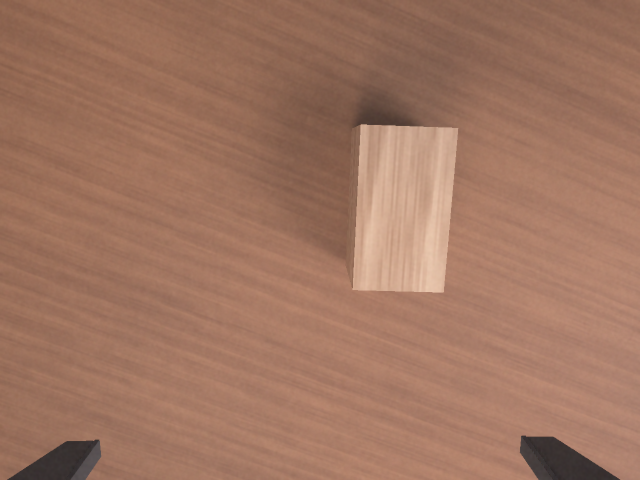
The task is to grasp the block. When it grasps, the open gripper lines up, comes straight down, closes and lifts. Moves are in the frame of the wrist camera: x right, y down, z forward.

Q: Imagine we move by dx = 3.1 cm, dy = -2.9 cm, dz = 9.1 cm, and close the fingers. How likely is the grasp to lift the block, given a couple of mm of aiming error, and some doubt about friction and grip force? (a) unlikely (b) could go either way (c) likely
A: b
